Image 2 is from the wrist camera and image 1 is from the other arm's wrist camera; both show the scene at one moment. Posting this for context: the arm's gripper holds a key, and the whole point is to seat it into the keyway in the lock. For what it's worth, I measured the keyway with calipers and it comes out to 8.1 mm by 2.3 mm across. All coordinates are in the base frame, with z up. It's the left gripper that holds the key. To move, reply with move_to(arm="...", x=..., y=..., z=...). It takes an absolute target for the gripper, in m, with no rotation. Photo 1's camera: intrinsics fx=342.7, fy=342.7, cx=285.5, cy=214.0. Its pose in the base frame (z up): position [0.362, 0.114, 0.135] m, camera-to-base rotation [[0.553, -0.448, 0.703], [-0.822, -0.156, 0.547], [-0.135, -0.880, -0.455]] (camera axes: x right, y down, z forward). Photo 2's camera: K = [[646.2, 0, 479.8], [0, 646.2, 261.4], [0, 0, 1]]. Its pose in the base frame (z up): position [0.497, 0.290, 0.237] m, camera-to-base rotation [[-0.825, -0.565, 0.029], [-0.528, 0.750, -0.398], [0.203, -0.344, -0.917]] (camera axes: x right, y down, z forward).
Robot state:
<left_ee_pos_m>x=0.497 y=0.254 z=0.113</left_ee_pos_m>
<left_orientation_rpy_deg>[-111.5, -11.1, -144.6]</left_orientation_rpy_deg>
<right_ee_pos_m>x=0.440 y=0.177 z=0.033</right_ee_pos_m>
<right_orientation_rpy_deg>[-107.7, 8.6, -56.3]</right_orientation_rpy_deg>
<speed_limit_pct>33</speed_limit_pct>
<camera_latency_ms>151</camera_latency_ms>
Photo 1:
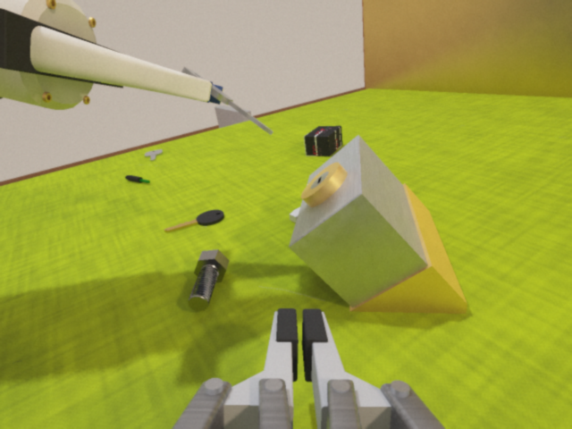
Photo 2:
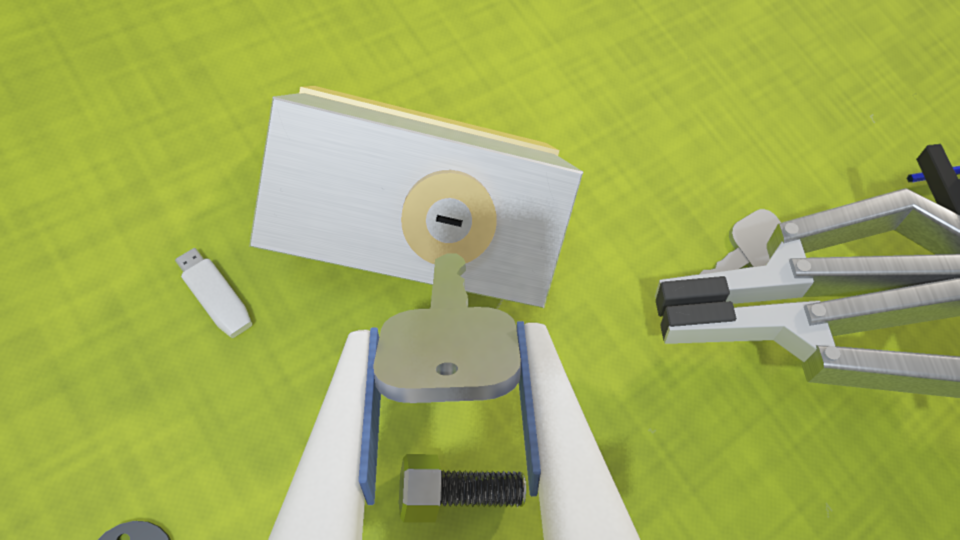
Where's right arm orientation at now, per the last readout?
[-107.7, 8.6, -56.3]
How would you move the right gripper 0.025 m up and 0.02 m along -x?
move_to(arm="right", x=0.420, y=0.177, z=0.058)
